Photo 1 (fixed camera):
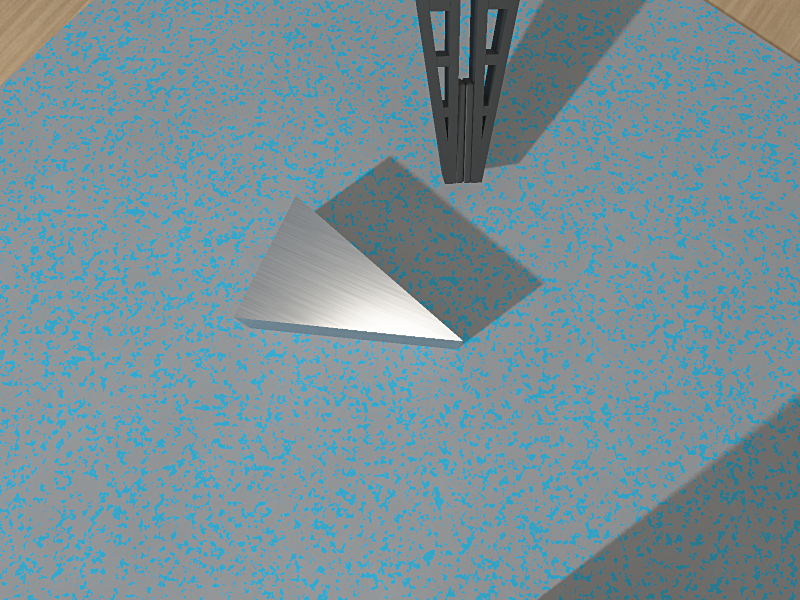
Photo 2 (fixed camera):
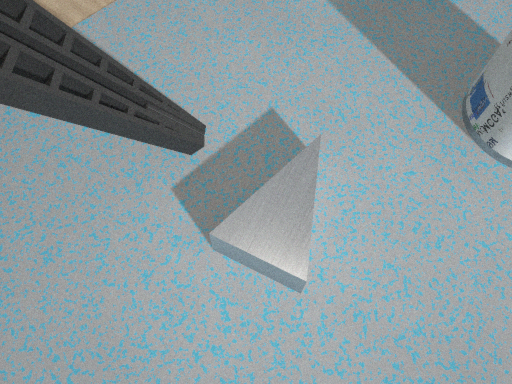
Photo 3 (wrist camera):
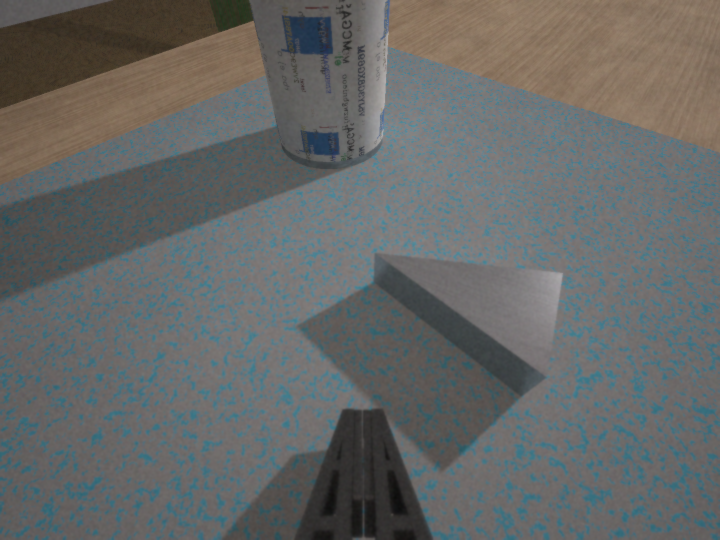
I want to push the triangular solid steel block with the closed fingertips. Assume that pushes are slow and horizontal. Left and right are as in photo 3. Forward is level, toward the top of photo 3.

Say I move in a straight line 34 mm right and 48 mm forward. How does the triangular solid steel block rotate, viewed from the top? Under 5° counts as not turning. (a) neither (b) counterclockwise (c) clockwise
c
